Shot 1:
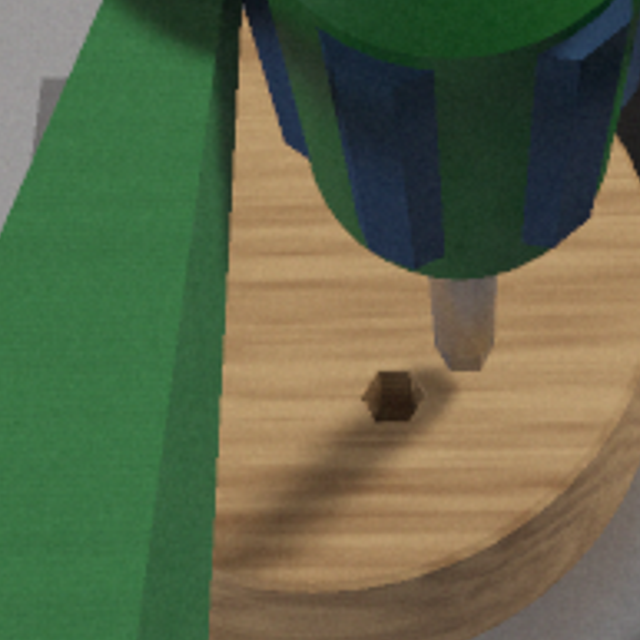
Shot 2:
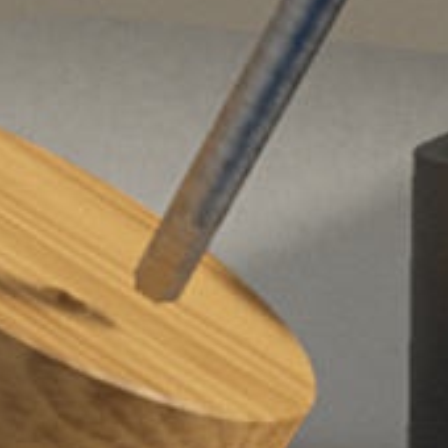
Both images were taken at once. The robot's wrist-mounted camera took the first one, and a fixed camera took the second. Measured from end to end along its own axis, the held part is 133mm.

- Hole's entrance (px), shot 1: [393, 395]
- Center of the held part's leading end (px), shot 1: [464, 345]
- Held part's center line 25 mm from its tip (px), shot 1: [463, 295]
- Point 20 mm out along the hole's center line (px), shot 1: [375, 272]
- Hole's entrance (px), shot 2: [67, 298]
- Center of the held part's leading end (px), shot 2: [154, 288]
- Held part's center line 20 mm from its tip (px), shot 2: [242, 128]
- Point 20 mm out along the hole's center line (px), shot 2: [172, 113]
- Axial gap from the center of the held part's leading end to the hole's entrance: 4.8 mm
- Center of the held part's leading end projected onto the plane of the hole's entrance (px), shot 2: [129, 331]
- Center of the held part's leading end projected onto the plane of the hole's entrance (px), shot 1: [467, 374]
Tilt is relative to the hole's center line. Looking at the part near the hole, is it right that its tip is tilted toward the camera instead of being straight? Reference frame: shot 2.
No
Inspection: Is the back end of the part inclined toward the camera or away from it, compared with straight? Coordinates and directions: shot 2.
The back end is inclined 20° toward the camera.
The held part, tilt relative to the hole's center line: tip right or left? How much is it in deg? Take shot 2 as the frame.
1 degree right
